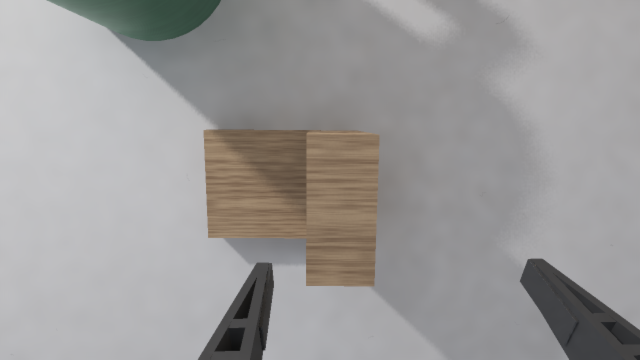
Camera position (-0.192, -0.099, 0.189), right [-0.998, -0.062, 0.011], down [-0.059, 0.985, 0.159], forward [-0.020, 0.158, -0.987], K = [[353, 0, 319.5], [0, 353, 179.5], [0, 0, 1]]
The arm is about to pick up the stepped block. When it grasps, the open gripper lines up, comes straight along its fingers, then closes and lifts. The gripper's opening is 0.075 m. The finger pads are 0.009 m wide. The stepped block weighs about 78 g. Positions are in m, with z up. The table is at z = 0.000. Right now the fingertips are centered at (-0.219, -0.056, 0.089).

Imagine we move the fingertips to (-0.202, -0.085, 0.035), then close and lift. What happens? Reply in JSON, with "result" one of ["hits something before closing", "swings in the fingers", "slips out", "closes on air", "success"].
{"result": "success"}
